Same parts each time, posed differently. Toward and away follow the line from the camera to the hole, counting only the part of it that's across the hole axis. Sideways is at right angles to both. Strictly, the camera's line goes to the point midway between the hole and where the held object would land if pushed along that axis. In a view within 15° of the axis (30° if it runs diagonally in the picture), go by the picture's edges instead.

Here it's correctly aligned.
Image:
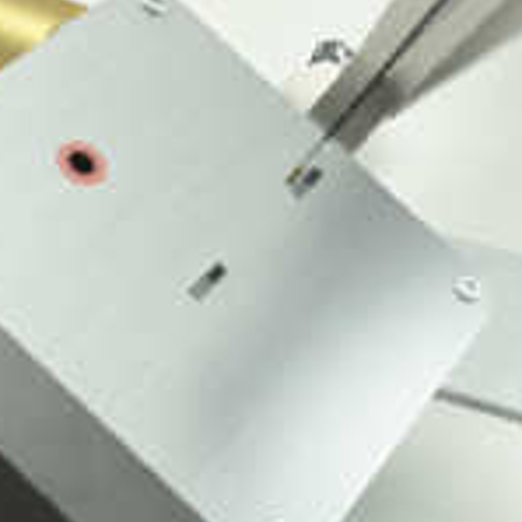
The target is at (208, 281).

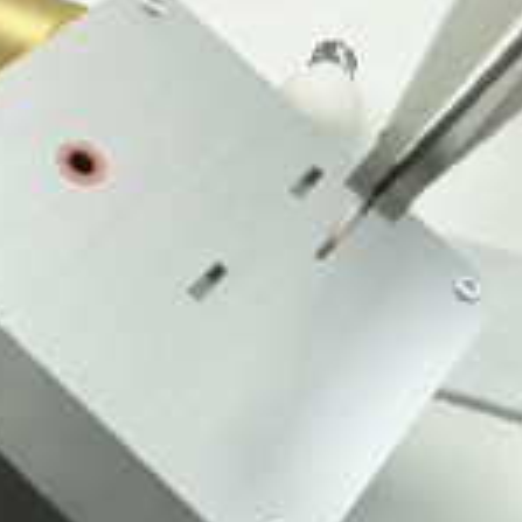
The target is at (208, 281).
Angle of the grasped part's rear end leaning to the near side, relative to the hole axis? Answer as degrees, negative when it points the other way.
-5
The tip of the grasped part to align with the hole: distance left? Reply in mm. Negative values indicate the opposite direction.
+8.7
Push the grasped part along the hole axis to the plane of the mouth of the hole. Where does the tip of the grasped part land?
(240, 338)
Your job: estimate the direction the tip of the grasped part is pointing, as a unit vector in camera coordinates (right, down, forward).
[-0.50, 0.59, 0.64]
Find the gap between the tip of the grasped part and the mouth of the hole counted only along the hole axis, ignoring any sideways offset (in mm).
25.6
